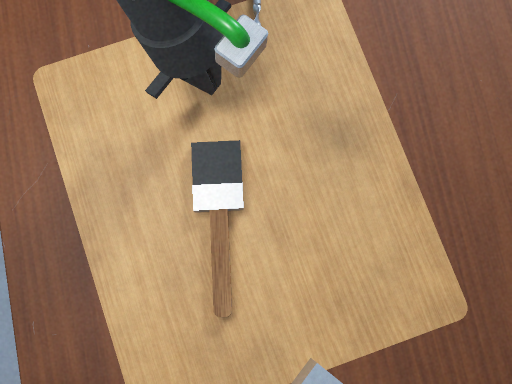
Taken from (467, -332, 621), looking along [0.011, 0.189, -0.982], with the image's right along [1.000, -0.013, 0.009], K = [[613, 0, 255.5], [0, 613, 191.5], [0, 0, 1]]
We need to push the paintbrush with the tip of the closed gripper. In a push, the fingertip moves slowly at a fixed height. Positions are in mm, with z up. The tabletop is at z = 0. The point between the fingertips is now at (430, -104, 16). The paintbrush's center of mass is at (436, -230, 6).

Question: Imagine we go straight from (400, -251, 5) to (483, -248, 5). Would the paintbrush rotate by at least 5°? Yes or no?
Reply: Yes
